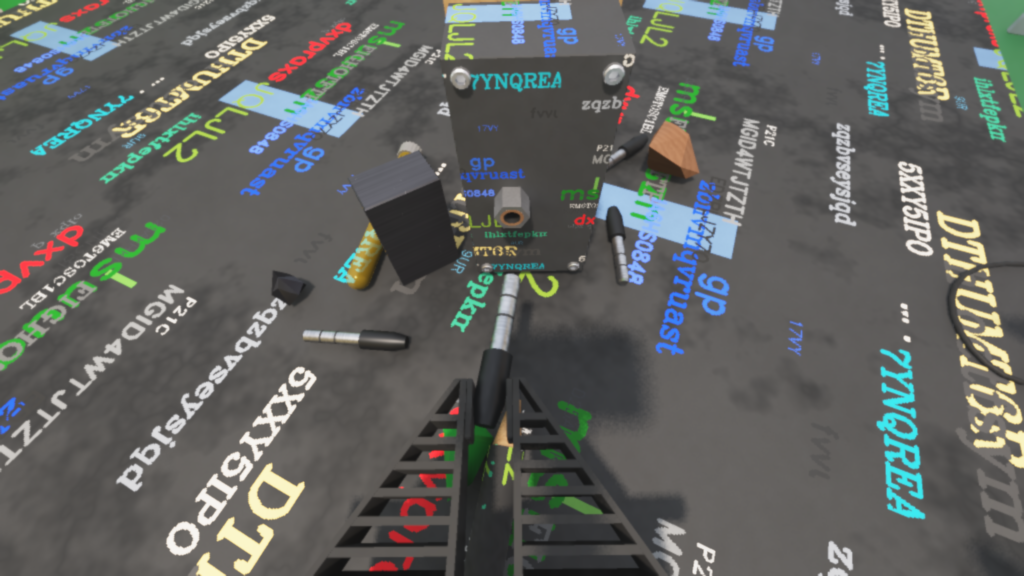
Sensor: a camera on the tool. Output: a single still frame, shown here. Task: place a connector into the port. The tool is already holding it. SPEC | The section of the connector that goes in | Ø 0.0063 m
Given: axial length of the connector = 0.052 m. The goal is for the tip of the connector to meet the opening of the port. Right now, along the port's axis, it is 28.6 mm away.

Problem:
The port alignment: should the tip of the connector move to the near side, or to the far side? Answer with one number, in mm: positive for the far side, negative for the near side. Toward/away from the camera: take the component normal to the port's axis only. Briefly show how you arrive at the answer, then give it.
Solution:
Tip at (512, 276), port at (512, 217)
Gap along the axis ≈ 28.6 mm
Pushed straight in, it lands at (511, 216)
Its miss has a component of 1.3 px to the near side
Scale that way ≈ 1.68 px/mm
Offset = 1.3 / 1.68 = 0.8 mm
Answer: 0.8
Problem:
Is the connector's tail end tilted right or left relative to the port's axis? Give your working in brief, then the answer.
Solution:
Tip at (512, 276)
50 mm back along its center line: (485, 418)
If it were straight, that would be at (514, 420)
The difference has a component of 28.6 px left
At about 3.39 px/mm, that's 28.6 / 3.39 = 8.4 mm
Its tail end leans asin(8.4 / 50) = 10° that way, so its tip points right
Answer: left
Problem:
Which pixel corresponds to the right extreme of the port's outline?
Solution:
(520, 217)
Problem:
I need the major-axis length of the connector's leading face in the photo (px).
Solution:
12
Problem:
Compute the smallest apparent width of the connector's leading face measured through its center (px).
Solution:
6
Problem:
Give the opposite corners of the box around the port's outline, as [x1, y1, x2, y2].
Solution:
[503, 212, 520, 223]
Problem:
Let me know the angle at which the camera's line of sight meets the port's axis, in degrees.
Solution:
49
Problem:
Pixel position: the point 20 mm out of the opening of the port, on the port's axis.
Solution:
(512, 258)
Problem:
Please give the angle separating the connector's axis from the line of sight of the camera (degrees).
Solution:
59
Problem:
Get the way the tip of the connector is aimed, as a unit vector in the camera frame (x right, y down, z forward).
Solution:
[0.16, -0.85, 0.50]
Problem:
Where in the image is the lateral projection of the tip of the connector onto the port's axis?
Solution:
(512, 277)
